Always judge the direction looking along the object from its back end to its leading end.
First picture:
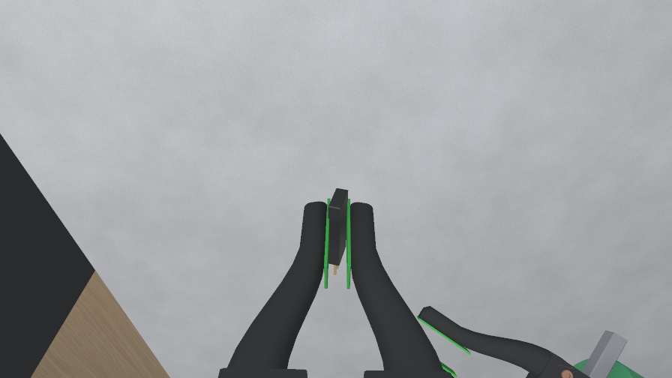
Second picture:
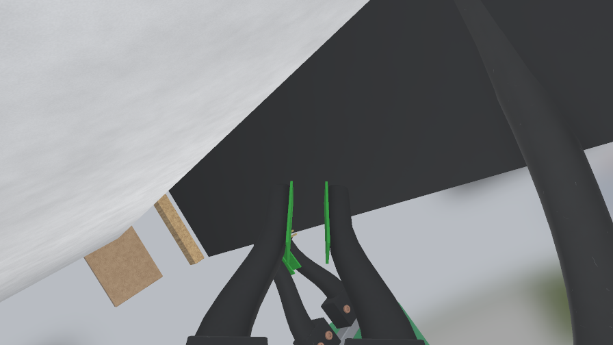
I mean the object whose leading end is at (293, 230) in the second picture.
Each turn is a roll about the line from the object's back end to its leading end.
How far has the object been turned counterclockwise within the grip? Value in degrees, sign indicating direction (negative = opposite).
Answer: -14

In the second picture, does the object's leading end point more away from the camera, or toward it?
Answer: toward
